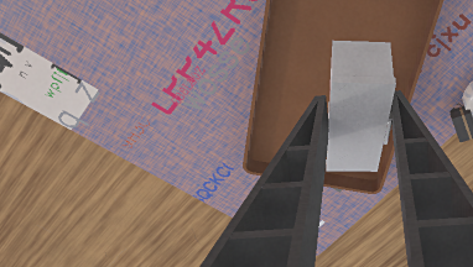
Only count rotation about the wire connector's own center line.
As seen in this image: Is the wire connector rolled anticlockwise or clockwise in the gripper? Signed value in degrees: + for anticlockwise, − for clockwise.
-8
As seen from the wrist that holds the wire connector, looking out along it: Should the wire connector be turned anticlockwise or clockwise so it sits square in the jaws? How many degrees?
8 degrees anticlockwise
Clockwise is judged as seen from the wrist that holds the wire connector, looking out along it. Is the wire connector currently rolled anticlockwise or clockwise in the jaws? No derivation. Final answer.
clockwise
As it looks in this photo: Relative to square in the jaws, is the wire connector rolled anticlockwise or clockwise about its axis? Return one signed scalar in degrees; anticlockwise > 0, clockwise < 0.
-8
